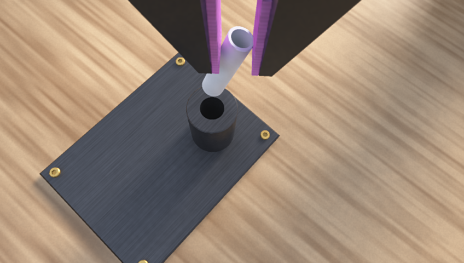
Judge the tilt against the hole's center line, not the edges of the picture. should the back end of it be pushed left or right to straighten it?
left

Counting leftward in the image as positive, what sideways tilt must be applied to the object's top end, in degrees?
16°

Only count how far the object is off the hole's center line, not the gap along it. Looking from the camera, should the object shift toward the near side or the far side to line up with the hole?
Near side

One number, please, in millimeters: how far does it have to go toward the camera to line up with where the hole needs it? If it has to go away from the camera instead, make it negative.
+4.6 mm

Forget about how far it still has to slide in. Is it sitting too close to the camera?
No
